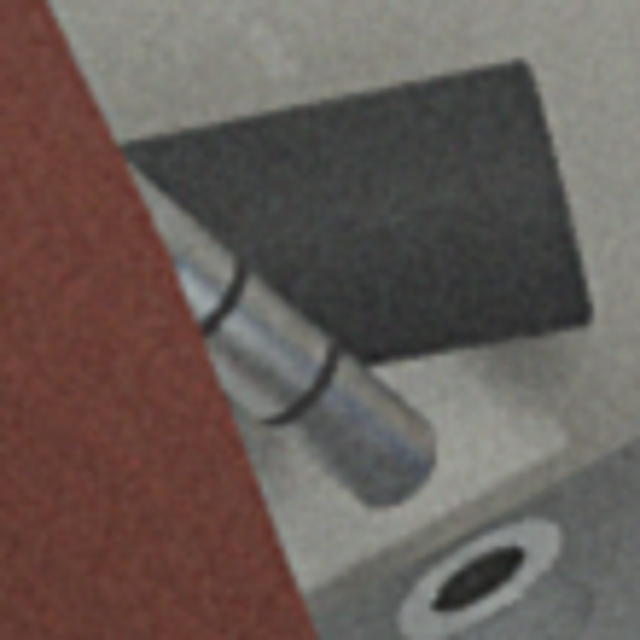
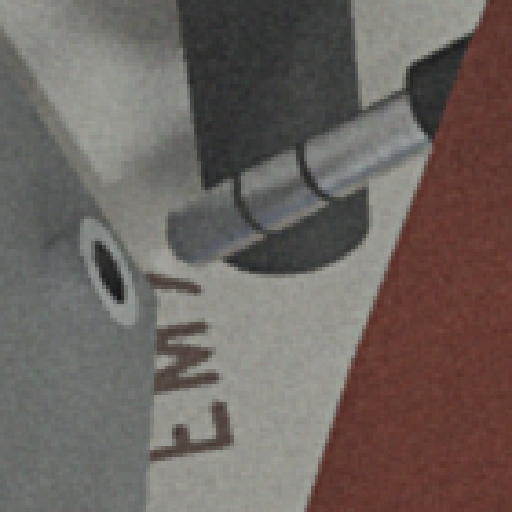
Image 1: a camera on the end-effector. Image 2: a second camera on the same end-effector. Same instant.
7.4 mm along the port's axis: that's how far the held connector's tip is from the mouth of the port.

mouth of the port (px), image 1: (478, 579)
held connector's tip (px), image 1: (409, 474)
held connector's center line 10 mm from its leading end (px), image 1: (288, 372)
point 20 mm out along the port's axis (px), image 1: (289, 297)
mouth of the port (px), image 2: (109, 272)
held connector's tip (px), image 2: (181, 241)
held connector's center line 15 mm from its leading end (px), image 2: (305, 177)
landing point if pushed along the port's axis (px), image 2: (109, 273)
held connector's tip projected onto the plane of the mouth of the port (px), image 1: (479, 579)
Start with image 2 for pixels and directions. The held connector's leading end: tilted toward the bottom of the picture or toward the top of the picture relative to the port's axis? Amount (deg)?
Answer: 4 deg down
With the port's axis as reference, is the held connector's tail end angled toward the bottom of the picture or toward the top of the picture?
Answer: up
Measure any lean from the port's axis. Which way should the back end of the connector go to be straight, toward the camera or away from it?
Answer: Away from the camera, by 19°.
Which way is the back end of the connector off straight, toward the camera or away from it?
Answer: Toward the camera, by 19°.
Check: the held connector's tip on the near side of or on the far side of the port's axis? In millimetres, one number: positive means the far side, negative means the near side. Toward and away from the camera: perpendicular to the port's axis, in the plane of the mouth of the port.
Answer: 0.0
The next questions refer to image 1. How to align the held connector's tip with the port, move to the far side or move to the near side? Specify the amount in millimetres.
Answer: 0.1 mm to the far side
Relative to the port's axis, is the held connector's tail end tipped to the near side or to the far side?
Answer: near side
